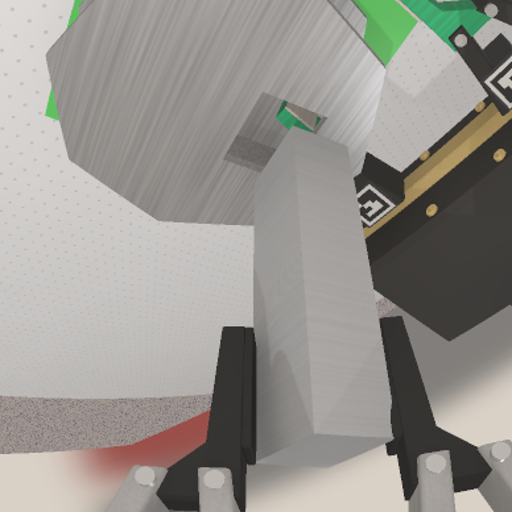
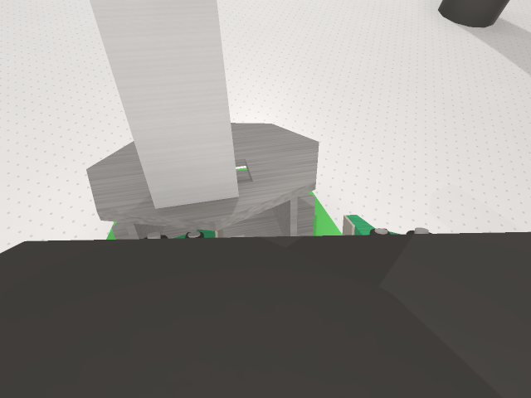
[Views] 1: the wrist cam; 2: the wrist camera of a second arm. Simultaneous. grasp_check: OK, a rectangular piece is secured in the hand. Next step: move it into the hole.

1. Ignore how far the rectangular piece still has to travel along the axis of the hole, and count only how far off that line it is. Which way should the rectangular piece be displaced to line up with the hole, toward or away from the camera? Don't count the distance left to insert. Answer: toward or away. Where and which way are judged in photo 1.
toward
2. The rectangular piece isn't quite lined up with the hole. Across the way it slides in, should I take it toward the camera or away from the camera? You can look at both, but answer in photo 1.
toward
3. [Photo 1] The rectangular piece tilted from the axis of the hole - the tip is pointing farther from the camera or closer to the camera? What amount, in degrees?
0°
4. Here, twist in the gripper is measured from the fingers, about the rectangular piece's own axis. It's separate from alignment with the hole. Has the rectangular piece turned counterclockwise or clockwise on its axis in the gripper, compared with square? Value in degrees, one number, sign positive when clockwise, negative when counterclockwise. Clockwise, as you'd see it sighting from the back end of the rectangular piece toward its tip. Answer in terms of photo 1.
30
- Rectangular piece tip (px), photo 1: [299, 165]
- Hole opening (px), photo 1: [273, 139]
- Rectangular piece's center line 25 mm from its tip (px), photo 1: [304, 217]
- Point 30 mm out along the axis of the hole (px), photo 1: [275, 203]
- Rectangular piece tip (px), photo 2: [198, 188]
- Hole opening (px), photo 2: [212, 173]
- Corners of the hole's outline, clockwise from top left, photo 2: [176, 167], [245, 158], [253, 181], [172, 192]
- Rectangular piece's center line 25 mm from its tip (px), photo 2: [185, 126]
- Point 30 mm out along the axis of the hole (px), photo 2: [201, 104]
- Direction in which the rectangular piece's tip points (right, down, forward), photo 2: [0.04, 0.85, 0.53]
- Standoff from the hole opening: 1.0 mm
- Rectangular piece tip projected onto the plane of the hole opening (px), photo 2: [198, 190]
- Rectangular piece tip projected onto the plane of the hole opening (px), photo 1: [299, 163]
